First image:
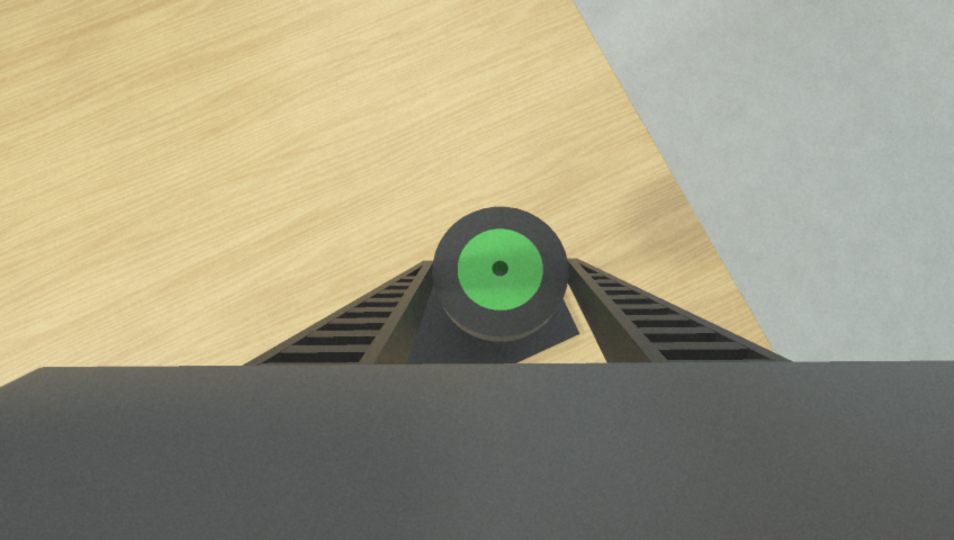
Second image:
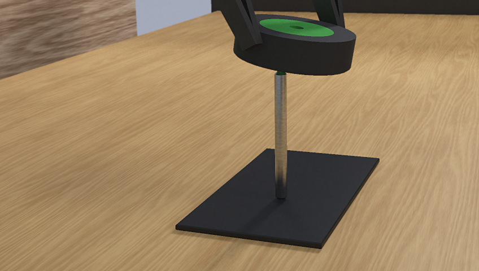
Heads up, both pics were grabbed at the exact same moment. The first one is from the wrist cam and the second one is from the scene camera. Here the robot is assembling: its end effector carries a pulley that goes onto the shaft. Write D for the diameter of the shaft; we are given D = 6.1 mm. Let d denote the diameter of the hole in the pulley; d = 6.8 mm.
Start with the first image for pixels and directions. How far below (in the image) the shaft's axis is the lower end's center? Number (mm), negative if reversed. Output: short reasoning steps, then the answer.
Lower end at [499, 278], shaft at [490, 303]
Gap along the axis ≈ 7.7 mm
Pushed straight on, it lands at [498, 280]
Its miss has a component of 22.8 px up in the image
Scale that way ≈ 2.15 px/mm
Offset = 22.8 / 2.15 = 10.6 mm
Answer: -10.6

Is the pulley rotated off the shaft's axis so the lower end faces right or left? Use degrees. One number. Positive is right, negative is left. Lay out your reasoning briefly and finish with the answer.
Lower end at [499, 278]
10 mm back along its center line: [499, 272]
If it were straight, that would be at [501, 275]
The difference has a component of 1.3 px left
At about 2.36 px/mm, that's 1.3 / 2.36 = 0.6 mm
Its top leans asin(0.6 / 10) = 3° that way, so its lower end points right
Answer: 3

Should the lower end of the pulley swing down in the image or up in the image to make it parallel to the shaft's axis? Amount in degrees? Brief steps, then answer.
Lower end at [499, 278]
10 mm back along its center line: [499, 272]
If it were straight, that would be at [501, 275]
The difference has a component of 3.5 px up in the image
At about 2.34 px/mm, that's 3.5 / 2.34 = 1.5 mm
Its top leans asin(1.5 / 10) = 9° that way, so its lower end points down in the image
Answer: 9° up

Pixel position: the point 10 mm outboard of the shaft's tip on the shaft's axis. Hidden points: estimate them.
[491, 302]

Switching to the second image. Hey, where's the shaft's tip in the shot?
[280, 71]

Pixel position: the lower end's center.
[291, 59]

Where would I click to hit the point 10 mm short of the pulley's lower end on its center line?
[294, 38]

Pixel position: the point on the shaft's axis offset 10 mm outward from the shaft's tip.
[280, 51]

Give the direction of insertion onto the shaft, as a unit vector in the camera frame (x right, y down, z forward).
[0.02, 0.96, 0.27]

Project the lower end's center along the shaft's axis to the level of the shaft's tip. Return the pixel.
[291, 75]
